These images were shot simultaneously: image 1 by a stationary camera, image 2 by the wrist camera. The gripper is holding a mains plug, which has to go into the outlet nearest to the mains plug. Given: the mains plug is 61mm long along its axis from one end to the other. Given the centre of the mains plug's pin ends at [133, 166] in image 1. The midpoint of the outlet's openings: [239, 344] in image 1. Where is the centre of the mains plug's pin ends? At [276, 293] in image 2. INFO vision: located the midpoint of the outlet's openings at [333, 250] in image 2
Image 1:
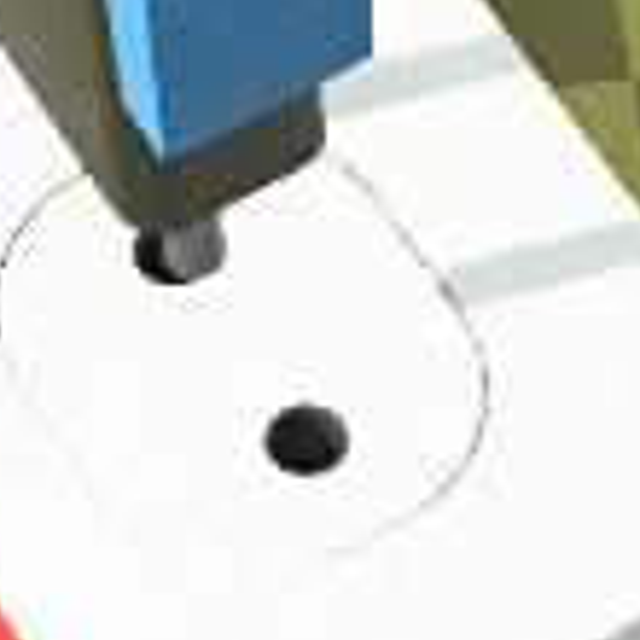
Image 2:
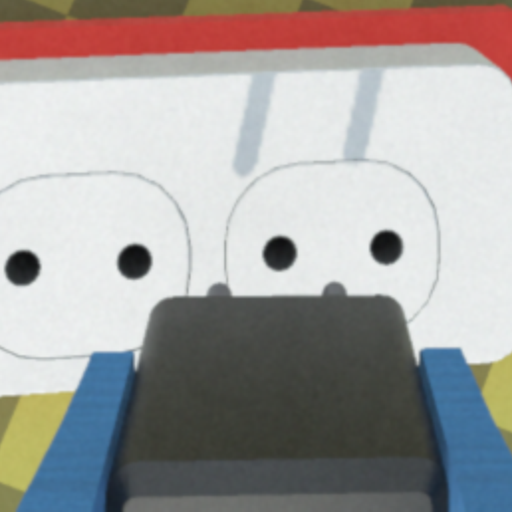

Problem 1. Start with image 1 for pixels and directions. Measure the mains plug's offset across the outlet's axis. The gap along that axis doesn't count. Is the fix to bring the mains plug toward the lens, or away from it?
Toward the lens, 8 mm.
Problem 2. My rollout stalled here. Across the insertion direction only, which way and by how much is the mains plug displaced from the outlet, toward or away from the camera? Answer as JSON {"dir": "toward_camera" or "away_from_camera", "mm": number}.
{"dir": "away_from_camera", "mm": 8}
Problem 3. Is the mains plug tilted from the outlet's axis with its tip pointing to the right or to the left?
right
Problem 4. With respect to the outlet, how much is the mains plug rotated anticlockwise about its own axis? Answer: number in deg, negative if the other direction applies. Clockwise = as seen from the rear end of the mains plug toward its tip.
-2
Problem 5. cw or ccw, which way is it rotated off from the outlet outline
cw
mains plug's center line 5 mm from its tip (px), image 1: [127, 124]
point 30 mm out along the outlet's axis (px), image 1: [232, 105]
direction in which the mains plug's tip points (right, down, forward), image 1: [0.09, 0.50, 0.86]
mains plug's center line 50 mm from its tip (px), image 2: [277, 486]
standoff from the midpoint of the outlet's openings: 11 mm
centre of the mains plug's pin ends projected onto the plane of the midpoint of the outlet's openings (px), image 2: [273, 267]
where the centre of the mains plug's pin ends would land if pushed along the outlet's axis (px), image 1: [138, 253]
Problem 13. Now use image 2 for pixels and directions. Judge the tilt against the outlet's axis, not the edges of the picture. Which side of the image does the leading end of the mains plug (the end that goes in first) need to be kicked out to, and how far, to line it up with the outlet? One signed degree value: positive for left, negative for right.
3°
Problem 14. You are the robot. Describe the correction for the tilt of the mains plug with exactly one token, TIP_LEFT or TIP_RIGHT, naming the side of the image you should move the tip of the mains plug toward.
TIP_LEFT
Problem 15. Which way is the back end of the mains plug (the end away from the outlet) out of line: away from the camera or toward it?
Away from the camera
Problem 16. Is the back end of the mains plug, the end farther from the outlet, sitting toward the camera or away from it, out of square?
Away from it
